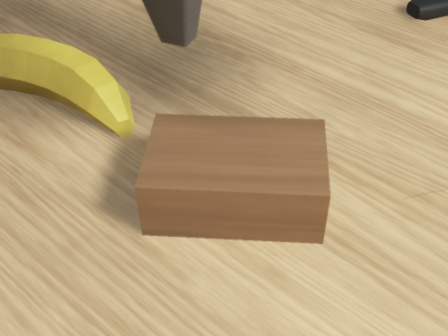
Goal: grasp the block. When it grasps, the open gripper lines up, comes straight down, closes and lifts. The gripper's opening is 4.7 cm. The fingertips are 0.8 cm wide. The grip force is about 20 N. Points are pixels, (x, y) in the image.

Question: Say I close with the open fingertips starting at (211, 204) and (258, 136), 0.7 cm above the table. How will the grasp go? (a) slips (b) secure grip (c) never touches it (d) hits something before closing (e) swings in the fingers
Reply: d
